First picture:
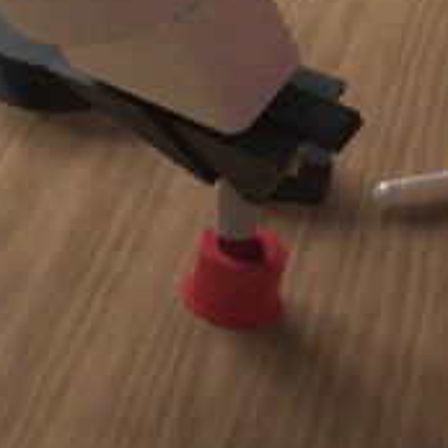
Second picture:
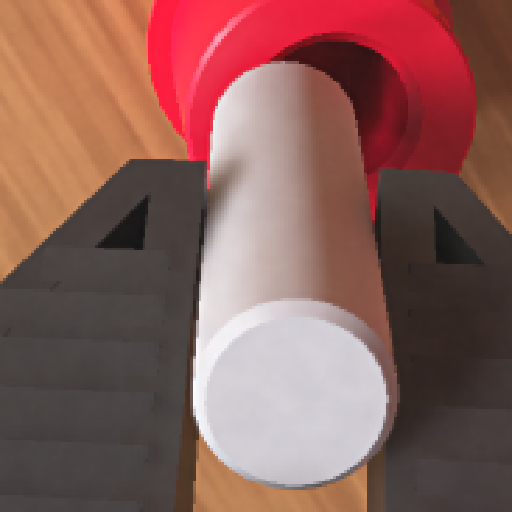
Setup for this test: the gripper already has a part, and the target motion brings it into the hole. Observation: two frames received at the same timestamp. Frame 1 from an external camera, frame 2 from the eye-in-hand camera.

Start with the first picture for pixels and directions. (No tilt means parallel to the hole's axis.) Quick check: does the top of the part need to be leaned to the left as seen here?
No.

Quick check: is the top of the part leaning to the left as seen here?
Yes.

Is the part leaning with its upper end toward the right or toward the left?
Its upper end is leaning toward the left.

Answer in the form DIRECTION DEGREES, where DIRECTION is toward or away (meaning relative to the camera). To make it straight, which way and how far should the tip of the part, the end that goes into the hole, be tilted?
away 7

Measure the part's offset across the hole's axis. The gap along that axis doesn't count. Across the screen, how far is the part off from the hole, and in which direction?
3.4 mm to the left

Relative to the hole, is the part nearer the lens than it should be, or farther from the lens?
Farther

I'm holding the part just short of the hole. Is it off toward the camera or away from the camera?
It's off away from the camera.
